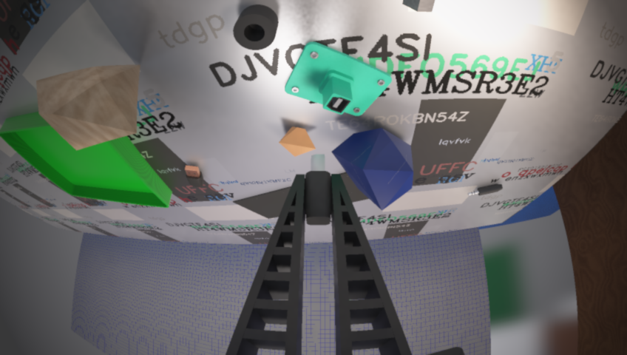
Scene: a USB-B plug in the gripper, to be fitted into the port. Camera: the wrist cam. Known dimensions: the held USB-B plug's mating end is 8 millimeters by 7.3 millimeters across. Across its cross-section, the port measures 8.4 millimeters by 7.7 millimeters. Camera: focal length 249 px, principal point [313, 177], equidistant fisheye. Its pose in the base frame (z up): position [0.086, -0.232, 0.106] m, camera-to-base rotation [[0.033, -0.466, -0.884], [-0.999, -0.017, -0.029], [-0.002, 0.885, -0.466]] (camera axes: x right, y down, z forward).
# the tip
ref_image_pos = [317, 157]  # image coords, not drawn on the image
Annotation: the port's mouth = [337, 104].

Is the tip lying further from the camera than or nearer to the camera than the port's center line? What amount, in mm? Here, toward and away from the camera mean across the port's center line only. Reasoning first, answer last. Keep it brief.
Tip at [317, 157], port at [337, 104]
Gap along the axis ≈ 14.4 mm
Pushed straight in, it lands at [317, 136]
Its miss has a component of 31.7 px further from the camera
Scale that way ≈ 1.2 px/mm
Offset = 31.7 / 1.2 = 26.4 mm
Final answer: Further, 26.4 mm
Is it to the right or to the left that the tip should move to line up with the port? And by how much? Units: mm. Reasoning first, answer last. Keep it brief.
Tip at [317, 157], port at [337, 104]
Gap along the axis ≈ 14.4 mm
Pushed straight in, it lands at [317, 136]
Its miss has a component of 21.3 px to the left
Scale that way ≈ 1.87 px/mm
Offset = 21.3 / 1.87 = 11.4 mm
Final answer: Right, 11.4 mm
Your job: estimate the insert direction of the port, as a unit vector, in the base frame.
[0.00, 0.00, -1.00]
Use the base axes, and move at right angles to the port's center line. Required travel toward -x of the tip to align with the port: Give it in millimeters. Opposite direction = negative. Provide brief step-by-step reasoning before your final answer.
Move to the right ≈ 11.4 mm, along [0.10, -0.99, 0.00]
Move further from the camera ≈ -26.3 mm, along [-0.99, -0.10, 0.00]
x: 11.4 × 0.1 + -26.3 × -0.99 = 27.2 mm
Final answer: -27.2
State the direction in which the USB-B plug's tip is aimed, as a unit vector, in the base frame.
[0.00, 0.00, -1.00]
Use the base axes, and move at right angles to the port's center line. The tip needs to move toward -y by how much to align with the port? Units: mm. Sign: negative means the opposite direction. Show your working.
Move to the right ≈ 11.4 mm, along [0.10, -0.99, 0.00]
Move further from the camera ≈ -26.3 mm, along [-0.99, -0.10, 0.00]
y: 11.4 × -0.99 + -26.3 × -0.1 = -8.7 mm
Final answer: +8.7
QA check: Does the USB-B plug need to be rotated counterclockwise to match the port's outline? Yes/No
No
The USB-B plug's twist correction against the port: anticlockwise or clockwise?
The twist correction is clockwise.
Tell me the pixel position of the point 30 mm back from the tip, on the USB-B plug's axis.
[318, 209]
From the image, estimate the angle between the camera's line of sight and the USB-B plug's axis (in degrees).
58°
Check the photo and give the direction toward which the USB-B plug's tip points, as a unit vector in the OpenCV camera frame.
[0.00, -0.88, 0.47]
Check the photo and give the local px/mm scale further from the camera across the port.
1.4
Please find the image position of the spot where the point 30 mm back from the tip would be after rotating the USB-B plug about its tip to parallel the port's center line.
[318, 209]
